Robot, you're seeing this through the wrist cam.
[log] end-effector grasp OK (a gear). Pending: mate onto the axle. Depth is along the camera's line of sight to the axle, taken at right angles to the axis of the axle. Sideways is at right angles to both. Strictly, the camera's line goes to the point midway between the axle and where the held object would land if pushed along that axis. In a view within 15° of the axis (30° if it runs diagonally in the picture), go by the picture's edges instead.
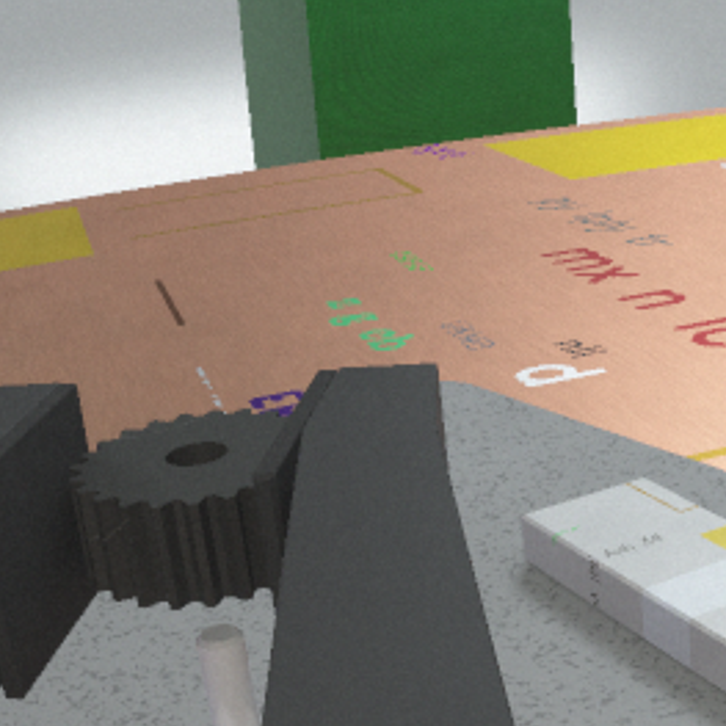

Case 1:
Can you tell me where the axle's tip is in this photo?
[218, 633]
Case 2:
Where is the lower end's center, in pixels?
[213, 550]
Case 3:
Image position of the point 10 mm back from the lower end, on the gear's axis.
[197, 458]
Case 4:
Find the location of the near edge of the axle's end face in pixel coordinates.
[220, 641]
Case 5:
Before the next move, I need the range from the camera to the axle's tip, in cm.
15.0 cm
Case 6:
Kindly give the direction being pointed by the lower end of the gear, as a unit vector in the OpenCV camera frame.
[0.05, 0.95, 0.31]
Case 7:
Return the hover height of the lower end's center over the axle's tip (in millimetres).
8 mm
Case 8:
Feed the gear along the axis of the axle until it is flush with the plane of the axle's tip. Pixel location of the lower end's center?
[226, 620]
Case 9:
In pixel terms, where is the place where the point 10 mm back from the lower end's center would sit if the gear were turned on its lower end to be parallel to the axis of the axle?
[197, 458]
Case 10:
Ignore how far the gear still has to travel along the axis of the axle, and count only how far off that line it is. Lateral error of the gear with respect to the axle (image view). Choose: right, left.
Right
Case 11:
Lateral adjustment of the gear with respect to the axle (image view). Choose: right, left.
Left
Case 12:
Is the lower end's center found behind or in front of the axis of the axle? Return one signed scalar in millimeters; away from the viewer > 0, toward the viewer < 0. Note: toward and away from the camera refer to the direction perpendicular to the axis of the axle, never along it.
3
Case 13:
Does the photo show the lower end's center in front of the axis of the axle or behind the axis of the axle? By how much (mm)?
behind, 3 mm
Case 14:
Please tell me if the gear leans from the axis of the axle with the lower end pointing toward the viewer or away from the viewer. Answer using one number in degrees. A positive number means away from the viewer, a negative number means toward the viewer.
0
